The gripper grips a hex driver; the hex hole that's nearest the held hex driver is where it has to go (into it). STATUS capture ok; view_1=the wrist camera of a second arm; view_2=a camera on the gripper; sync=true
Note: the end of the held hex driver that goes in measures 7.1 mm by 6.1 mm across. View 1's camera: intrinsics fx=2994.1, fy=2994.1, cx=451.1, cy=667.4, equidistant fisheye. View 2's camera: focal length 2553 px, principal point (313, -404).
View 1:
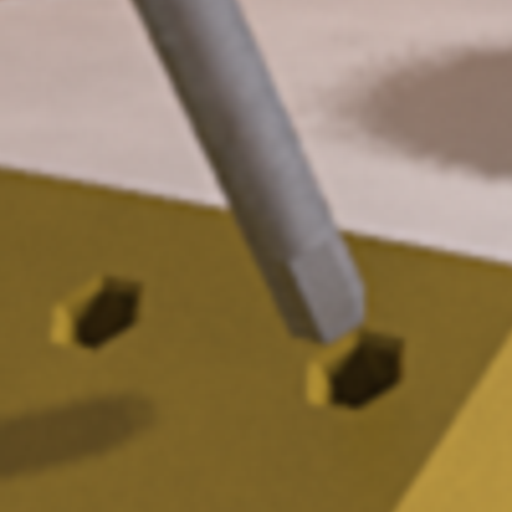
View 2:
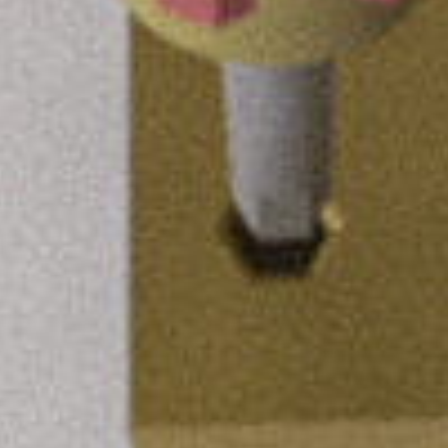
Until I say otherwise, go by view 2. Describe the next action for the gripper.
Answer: It's lined up and straight, so push it straight in.
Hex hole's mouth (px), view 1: (356, 370)
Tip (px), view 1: (329, 317)
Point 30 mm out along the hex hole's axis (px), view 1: (234, 102)
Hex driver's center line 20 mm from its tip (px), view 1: (247, 137)
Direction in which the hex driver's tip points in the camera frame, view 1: [0.28, 0.60, 0.75]
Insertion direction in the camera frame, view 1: [0.28, 0.60, 0.75]
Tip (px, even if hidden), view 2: (282, 198)
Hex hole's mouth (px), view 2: (279, 227)
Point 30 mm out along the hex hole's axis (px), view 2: (274, 75)
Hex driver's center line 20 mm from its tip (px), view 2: (279, 95)
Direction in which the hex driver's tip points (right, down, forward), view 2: [0.00, 0.53, 0.85]
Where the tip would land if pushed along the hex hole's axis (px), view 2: (283, 226)
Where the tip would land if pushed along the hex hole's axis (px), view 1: (353, 369)
